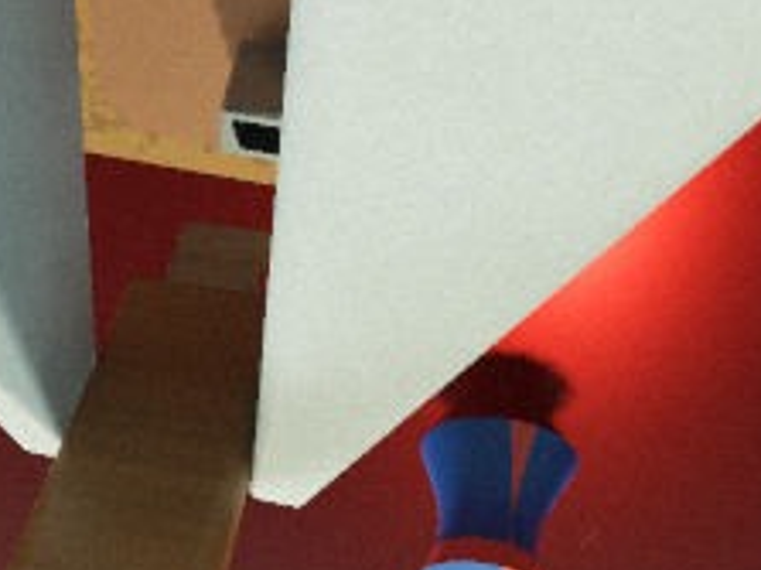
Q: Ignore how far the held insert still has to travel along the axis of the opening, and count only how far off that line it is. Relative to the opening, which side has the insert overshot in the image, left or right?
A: Left

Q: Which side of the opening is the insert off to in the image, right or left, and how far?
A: Left, 1.7 mm

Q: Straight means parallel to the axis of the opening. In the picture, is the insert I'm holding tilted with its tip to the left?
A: No

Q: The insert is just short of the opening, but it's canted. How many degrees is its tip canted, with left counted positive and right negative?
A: -3°

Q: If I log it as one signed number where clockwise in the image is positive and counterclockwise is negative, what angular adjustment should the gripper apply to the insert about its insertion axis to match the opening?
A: 8°

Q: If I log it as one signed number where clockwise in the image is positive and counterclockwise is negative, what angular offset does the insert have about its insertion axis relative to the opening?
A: -8°

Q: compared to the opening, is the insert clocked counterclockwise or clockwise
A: counterclockwise

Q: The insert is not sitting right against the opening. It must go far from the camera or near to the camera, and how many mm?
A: Far from the camera, by 3.9 mm.

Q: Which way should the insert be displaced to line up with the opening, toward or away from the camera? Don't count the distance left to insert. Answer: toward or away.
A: away

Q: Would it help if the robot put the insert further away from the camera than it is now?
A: Yes

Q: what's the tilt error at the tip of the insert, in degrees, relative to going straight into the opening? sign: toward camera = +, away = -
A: -5°
